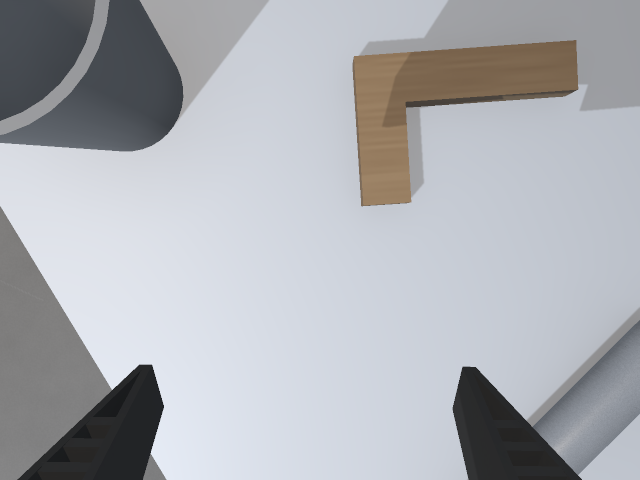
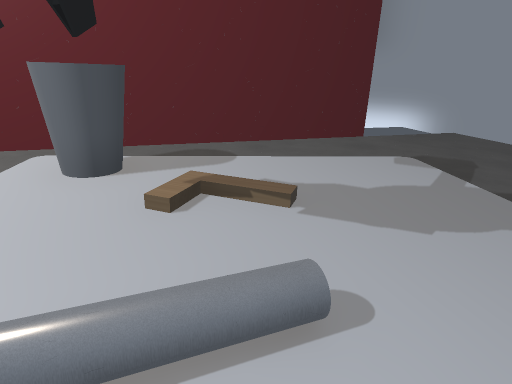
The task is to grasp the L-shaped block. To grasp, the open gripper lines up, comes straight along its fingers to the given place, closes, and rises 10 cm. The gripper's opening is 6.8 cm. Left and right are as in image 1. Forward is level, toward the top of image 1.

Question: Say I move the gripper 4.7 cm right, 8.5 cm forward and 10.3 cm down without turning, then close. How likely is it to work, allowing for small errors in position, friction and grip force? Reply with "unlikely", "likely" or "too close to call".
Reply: likely

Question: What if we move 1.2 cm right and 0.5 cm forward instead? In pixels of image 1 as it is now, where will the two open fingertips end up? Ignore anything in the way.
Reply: (211, 364) and (511, 366)

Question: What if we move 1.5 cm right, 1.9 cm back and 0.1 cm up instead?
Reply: (225, 470) and (526, 473)
